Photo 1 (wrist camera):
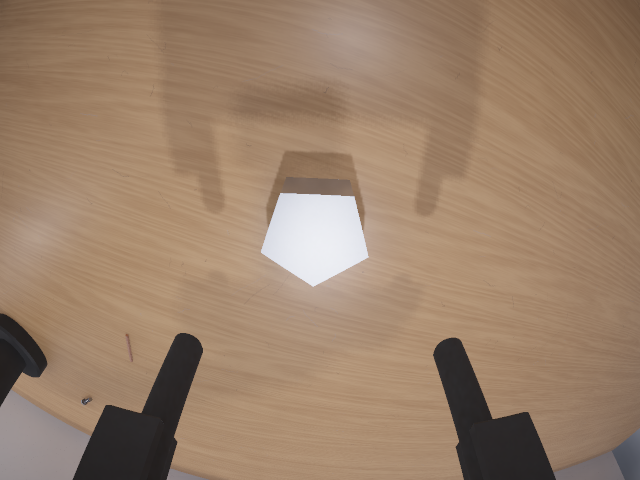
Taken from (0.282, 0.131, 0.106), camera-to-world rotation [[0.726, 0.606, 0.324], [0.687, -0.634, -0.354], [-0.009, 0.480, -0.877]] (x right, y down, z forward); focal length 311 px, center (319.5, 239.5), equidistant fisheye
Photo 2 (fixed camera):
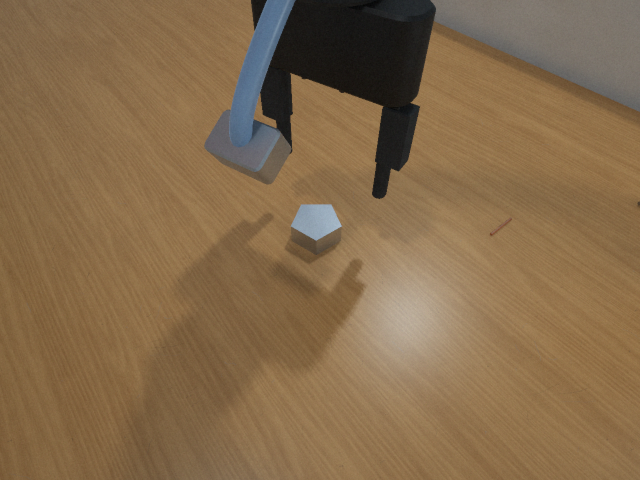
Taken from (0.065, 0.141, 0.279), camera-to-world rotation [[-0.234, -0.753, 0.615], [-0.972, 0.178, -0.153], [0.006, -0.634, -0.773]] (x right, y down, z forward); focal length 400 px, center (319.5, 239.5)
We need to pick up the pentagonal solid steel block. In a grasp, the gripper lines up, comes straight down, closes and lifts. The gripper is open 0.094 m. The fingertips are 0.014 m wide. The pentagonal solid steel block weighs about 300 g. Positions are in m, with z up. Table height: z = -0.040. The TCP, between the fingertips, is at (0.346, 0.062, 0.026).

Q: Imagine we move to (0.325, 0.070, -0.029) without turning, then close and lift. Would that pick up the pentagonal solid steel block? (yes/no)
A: yes
